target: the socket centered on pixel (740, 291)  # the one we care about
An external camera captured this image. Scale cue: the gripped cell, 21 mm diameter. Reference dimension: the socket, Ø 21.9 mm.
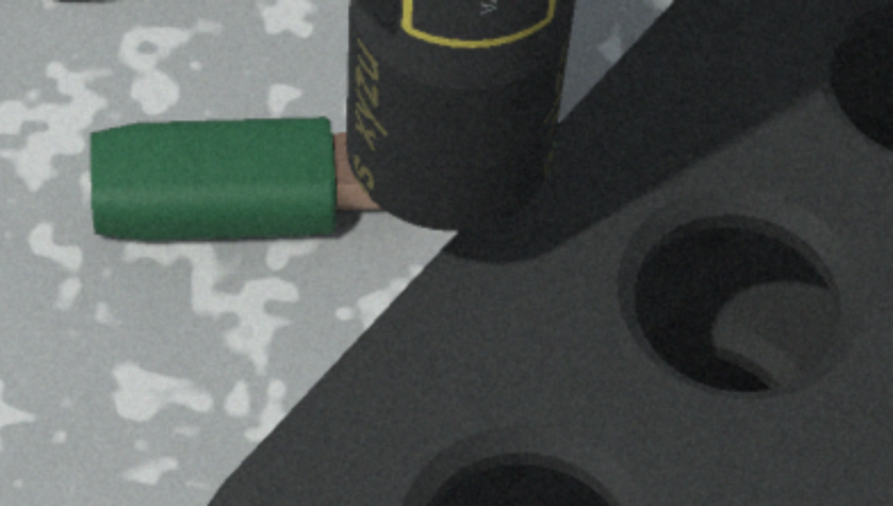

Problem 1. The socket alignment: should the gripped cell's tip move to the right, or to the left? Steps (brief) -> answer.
Leading end at (449, 146), socket at (740, 291)
Gap along the axis ≈ 11.3 mm
Pushed straight in, it lands at (443, 210)
Its miss has a component of 306.5 px to the left
Scale that way ≈ 9.57 px/mm
Offset = 306.5 / 9.57 = 32.0 mm
Answer: Right
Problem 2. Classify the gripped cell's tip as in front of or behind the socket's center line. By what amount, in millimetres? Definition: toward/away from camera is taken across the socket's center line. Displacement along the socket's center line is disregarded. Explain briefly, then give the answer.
Leading end at (449, 146), socket at (740, 291)
Gap along the axis ≈ 11.3 mm
Pushed straight in, it lands at (443, 210)
Its miss has a component of 28.6 px away from the viewer
Scale that way ≈ 8.01 px/mm
Offset = 28.6 / 8.01 = 3.6 mm
Answer: Behind, 3.6 mm
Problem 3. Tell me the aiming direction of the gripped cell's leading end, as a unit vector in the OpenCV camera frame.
[-0.05, 0.45, 0.89]
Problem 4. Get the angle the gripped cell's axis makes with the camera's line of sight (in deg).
36 deg
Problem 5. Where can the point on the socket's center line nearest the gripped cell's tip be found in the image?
(757, 230)
